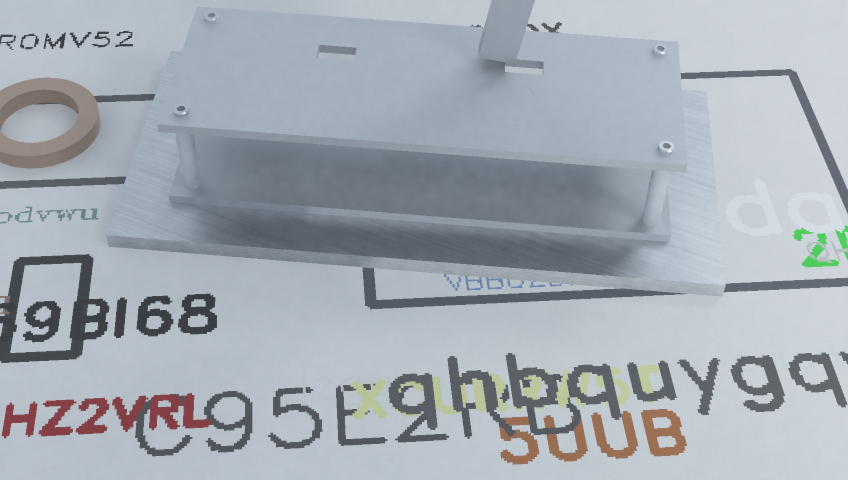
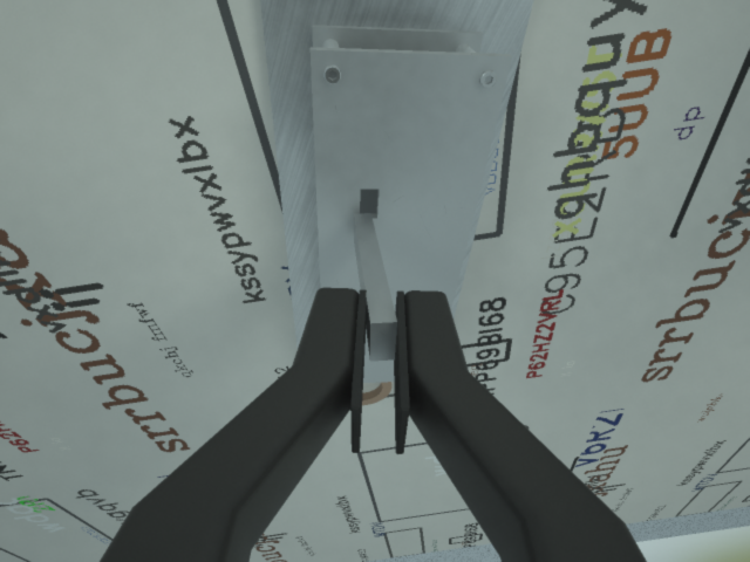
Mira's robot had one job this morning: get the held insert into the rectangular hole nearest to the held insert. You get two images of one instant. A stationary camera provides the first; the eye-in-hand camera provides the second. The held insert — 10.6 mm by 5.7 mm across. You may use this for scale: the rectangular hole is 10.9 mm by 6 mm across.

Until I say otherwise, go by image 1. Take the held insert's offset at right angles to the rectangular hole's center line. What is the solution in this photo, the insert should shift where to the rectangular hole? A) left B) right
B
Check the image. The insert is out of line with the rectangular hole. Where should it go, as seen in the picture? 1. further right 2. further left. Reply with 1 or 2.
1
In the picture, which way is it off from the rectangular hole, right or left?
left
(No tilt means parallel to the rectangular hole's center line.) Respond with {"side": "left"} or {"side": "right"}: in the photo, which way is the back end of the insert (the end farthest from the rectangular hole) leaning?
{"side": "right"}
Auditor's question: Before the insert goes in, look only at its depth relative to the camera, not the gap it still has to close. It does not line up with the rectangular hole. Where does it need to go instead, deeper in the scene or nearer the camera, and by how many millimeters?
Nearer the camera, 2 mm
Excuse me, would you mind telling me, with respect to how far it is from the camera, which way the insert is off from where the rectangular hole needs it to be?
Too far from the camera
